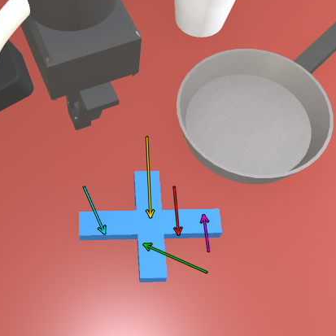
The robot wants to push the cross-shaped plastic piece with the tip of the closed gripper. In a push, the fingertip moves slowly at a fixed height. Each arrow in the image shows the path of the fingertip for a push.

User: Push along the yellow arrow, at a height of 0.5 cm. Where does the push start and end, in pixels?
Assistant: From (146, 137) to (150, 217)

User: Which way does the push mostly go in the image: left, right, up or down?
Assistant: down

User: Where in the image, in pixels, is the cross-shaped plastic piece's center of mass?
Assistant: (149, 224)

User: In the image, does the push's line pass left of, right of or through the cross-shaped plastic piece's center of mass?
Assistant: Through it

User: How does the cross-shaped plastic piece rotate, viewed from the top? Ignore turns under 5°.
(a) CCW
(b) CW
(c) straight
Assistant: c
